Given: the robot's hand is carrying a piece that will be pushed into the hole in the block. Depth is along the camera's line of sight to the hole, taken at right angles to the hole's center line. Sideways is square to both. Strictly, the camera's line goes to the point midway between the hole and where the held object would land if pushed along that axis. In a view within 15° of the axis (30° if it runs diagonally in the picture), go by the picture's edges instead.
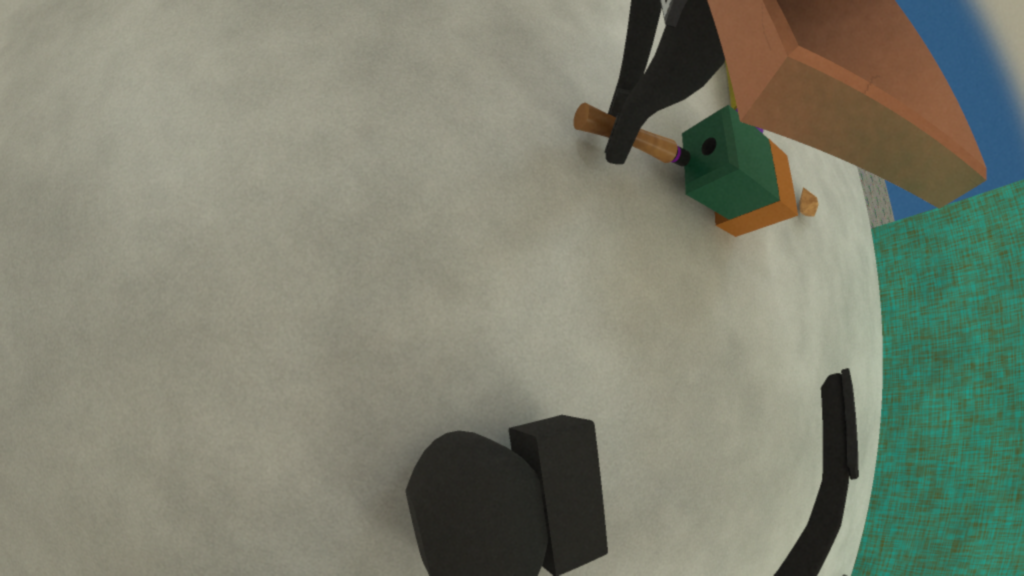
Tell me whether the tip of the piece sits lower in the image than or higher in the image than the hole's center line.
lower
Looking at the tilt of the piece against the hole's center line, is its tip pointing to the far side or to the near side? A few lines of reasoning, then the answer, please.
Tip at (684, 158)
30 mm back along its center line: (610, 127)
If it were straight, that would be at (610, 116)
The difference has a component of 4.3 px to the near side
At about 1.58 px/mm, that's 4.3 / 1.58 = 2.7 mm
Its tail end leans asin(2.7 / 30) = 5° that way, so its tip points to the far side
=> far side
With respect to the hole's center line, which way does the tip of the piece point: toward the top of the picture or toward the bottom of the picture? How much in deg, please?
5° up
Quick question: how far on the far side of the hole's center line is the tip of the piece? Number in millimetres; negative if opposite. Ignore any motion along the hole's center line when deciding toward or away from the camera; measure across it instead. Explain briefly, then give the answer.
Tip at (684, 158), hole at (708, 146)
Gap along the axis ≈ 1.2 mm
Pushed straight in, it lands at (686, 159)
Its miss has a component of 12.0 px to the far side
Scale that way ≈ 2.0 px/mm
Offset = 12.0 / 2.0 = 6.0 mm
=> 6.0
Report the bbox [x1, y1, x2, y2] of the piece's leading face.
[678, 150, 690, 166]
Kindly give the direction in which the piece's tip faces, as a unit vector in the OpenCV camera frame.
[0.92, 0.12, 0.38]
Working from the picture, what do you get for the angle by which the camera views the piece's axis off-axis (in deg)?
48
